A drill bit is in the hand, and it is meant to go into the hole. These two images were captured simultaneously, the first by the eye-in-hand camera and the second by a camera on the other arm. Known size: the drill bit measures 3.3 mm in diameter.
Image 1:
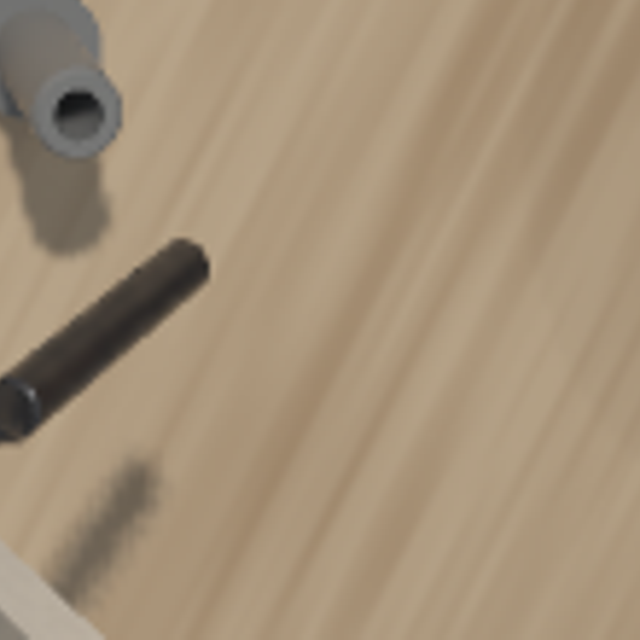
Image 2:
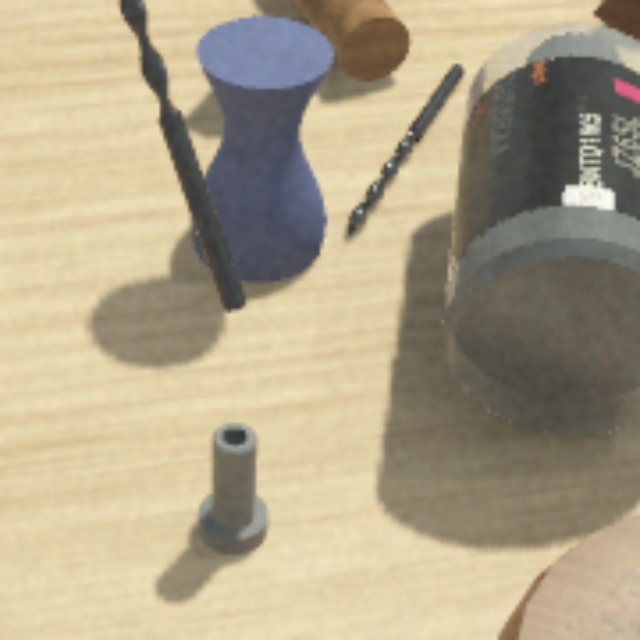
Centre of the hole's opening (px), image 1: (78, 115)
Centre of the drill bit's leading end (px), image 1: (186, 264)
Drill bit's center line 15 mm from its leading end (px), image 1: (97, 338)
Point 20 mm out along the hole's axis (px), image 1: (144, 210)
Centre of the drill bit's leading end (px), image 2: (236, 308)
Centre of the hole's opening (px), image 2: (234, 436)
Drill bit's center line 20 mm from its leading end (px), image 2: (187, 166)
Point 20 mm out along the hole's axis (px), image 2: (237, 331)
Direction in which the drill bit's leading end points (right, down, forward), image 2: [0.31, 0.92, 0.23]
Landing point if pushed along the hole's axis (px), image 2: (233, 446)
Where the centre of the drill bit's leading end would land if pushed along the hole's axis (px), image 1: (97, 135)

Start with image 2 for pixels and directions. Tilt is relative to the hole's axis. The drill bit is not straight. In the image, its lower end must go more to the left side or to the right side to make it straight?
left

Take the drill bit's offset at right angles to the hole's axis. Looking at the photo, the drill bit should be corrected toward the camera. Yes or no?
No

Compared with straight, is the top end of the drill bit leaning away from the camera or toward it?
Away

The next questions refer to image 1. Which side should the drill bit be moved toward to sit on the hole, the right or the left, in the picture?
left

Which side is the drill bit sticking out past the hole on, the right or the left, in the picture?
right

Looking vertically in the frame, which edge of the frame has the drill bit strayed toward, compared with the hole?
The bottom edge

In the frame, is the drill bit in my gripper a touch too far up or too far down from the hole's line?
down
